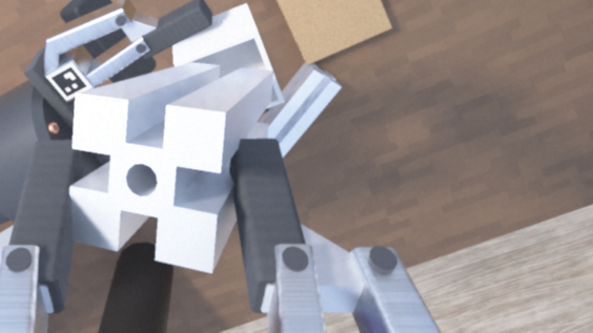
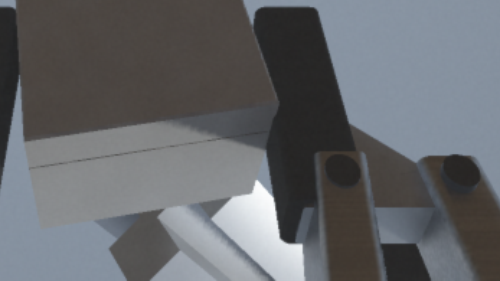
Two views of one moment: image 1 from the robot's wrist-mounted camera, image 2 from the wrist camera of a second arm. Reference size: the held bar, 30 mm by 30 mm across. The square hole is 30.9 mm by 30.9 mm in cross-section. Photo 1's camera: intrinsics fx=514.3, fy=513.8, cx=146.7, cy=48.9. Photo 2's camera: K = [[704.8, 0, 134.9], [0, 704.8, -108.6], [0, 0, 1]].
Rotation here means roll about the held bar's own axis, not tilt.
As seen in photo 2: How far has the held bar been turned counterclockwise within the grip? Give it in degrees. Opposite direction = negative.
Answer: 5
